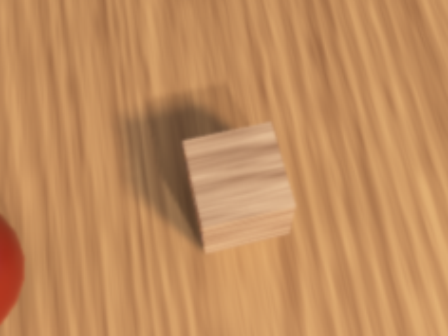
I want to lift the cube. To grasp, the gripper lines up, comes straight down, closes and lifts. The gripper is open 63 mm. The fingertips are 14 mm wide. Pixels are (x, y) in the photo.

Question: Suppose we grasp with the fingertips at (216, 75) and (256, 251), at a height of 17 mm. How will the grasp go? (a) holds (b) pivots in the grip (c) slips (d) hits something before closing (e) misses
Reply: a
